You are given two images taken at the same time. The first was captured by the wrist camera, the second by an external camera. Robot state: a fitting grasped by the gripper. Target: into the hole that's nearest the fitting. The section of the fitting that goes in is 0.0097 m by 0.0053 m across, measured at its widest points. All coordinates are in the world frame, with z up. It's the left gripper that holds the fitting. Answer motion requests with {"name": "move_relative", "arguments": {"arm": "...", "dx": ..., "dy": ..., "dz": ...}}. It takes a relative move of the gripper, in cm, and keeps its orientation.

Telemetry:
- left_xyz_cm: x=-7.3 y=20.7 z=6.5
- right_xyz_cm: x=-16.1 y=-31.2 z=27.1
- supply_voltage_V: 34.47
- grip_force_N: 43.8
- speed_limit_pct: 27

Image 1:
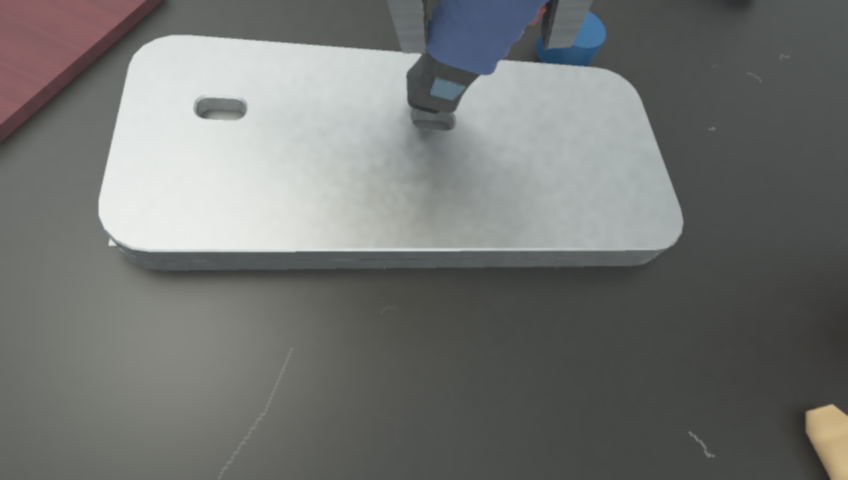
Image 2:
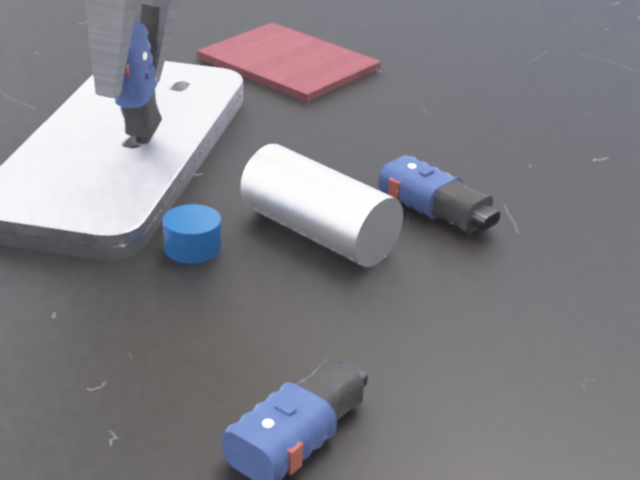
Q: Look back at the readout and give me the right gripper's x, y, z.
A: x=-16.1 y=-31.2 z=27.1
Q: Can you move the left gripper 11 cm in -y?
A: {"name": "move_relative", "arguments": {"arm": "left", "dx": 0.0, "dy": -11.0, "dz": 0.0}}
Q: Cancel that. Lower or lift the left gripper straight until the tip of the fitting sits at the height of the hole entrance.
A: {"name": "move_relative", "arguments": {"arm": "left", "dx": 0.0, "dy": 0.0, "dz": -0.1}}
